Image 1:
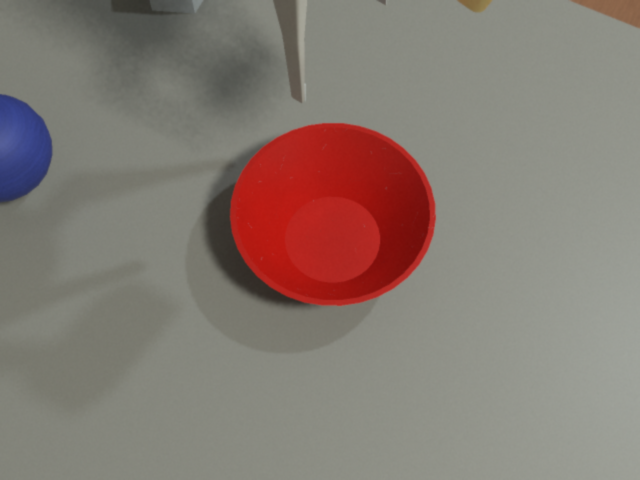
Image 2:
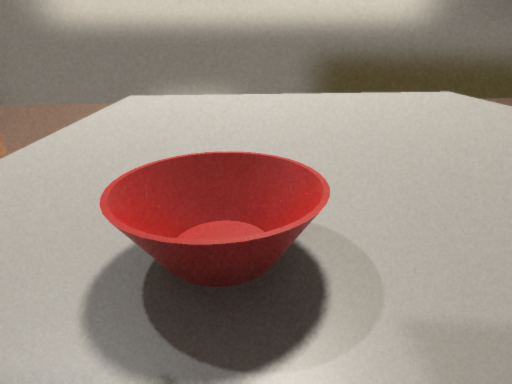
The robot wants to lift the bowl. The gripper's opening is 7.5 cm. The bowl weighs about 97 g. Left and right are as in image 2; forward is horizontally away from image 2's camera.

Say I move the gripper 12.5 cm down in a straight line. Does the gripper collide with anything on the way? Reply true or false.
false
